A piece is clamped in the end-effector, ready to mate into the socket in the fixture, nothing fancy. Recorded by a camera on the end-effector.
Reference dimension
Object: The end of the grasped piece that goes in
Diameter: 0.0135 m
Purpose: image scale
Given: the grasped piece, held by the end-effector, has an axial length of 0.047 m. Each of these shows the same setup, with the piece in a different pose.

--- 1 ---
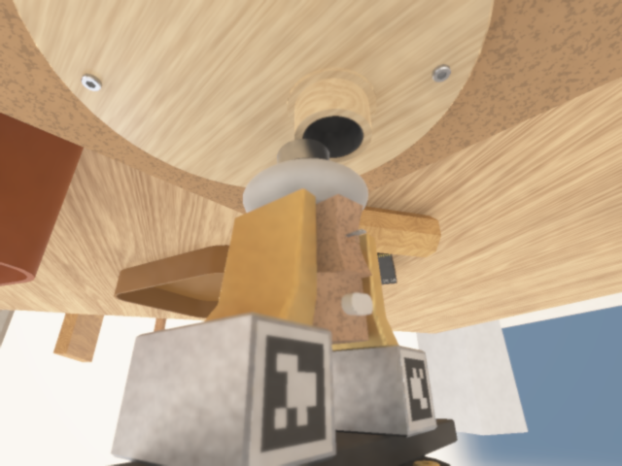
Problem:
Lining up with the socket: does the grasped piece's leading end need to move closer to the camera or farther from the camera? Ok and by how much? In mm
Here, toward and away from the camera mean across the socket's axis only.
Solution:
Closer, 4.5 mm
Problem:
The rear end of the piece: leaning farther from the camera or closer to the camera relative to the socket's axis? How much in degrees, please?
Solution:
Farther, 5°
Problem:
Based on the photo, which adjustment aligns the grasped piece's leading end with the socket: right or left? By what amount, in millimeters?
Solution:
Right, 7.7 mm
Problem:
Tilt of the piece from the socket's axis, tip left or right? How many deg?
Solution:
Left, 3°
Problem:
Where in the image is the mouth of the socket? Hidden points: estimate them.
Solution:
x=333, y=138
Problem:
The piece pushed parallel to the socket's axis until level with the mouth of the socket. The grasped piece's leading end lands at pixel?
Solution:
x=302, y=151
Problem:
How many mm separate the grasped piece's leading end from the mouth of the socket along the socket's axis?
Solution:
0.8 mm

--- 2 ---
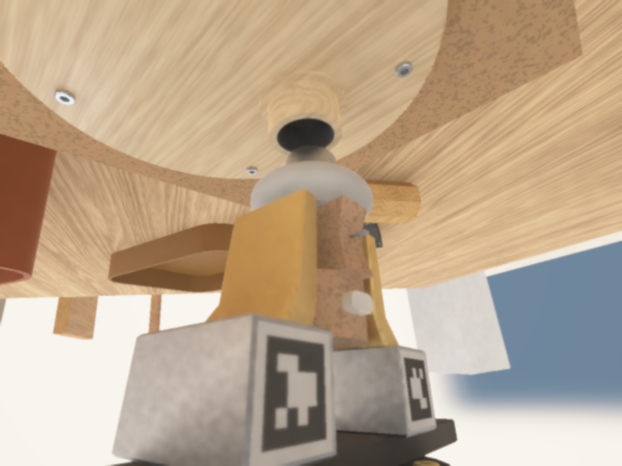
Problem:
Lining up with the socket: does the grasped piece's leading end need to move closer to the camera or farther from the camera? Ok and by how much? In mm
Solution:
Closer, 4.1 mm
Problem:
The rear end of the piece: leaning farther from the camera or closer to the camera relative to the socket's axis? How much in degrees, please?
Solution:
Closer, 7°
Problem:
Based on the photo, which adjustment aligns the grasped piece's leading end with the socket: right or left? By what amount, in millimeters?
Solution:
Left, 0.8 mm
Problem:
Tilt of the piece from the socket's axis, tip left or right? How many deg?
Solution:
Right, 4°
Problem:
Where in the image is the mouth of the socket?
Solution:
x=305, y=137
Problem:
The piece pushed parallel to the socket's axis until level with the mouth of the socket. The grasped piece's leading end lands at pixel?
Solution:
x=309, y=146
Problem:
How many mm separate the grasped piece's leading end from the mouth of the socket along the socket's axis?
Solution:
4.8 mm

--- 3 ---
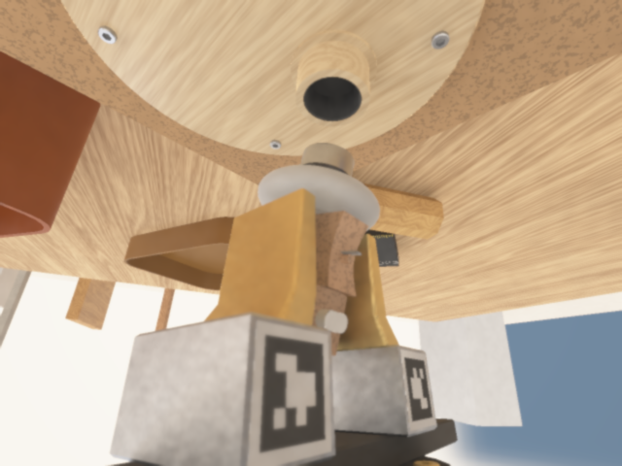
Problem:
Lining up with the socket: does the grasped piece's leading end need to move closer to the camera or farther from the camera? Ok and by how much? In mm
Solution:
Closer, 5.6 mm
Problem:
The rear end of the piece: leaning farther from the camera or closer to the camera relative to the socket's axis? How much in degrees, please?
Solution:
Farther, 6°
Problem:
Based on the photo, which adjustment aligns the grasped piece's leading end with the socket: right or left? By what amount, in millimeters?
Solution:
Right, 0.2 mm
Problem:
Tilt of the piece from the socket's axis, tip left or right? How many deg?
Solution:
Right, 10°
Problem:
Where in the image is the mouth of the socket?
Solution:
x=332, y=100
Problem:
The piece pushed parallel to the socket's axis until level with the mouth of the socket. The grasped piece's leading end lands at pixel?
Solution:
x=330, y=116
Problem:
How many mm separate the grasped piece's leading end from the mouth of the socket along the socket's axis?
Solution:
13.5 mm

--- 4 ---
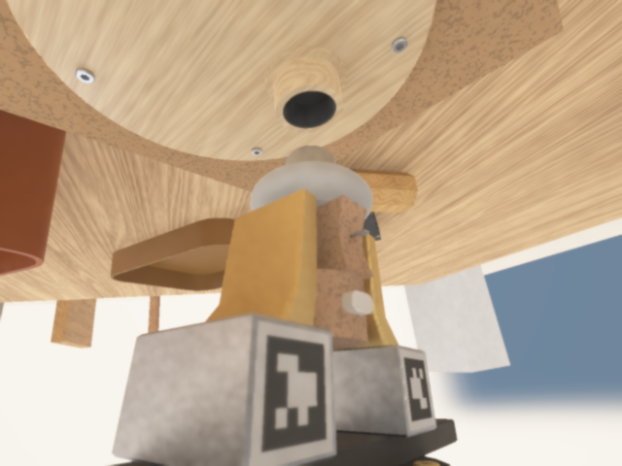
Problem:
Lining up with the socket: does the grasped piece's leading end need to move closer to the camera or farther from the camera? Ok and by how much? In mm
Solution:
Closer, 1.3 mm
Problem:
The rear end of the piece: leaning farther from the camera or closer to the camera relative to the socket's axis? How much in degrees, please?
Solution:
Closer, 6°
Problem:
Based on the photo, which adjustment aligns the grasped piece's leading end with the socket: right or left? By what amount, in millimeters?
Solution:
Right, 1.4 mm
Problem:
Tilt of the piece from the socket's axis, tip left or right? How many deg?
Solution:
Right, 5°
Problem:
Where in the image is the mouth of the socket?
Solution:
x=309, y=111
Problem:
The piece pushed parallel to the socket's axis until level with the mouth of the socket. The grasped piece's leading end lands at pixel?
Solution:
x=305, y=114
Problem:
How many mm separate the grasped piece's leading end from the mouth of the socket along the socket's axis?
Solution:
15.4 mm

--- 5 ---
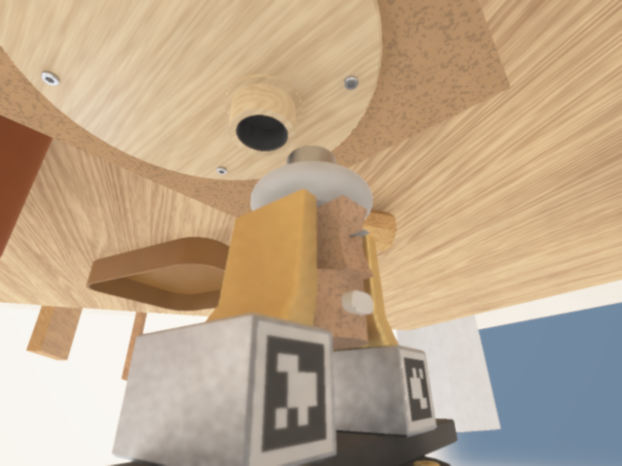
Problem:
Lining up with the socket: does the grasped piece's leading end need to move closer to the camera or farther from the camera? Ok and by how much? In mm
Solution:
Farther, 3.8 mm
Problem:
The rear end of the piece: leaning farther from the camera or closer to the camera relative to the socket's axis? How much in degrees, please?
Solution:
0°
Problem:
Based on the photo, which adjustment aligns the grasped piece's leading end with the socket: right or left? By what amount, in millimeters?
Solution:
Left, 13.8 mm
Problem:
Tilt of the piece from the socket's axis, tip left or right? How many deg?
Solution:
0°
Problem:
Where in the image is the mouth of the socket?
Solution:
x=262, y=134
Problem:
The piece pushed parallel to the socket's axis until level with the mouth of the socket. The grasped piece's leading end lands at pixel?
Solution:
x=310, y=127
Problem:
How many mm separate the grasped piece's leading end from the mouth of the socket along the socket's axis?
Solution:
11.9 mm

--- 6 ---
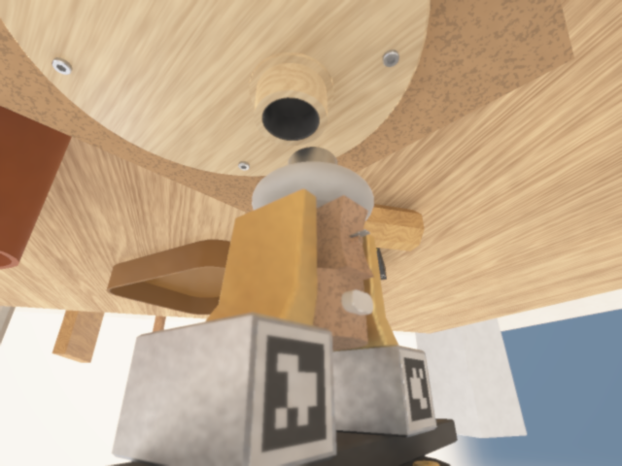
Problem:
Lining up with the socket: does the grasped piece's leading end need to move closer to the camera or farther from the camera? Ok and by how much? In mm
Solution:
Closer, 6.9 mm
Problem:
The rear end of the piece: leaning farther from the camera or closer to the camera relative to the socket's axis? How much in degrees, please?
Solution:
Closer, 1°
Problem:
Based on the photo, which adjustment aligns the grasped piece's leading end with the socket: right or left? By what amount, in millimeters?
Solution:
Left, 5.9 mm
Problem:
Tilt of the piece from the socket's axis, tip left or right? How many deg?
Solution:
0°
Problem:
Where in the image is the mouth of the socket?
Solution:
x=290, y=120
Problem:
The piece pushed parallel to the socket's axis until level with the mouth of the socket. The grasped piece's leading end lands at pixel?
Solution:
x=312, y=139
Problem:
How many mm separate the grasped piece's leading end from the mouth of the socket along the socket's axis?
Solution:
8.1 mm

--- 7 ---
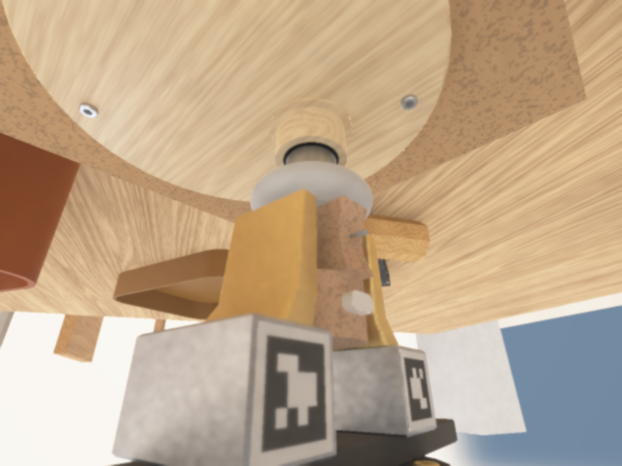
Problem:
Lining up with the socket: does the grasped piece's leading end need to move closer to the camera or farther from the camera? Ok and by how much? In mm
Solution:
0.0 mm
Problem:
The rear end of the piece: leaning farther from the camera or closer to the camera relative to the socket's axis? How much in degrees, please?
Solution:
0°
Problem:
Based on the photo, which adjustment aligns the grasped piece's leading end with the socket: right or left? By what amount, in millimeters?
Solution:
0.0 mm
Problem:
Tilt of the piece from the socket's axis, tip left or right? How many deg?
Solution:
0°
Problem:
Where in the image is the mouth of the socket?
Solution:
x=311, y=161
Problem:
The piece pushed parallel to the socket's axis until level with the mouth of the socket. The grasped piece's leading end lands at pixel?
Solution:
x=311, y=161
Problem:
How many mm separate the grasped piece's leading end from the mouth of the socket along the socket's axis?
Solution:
0.2 mm
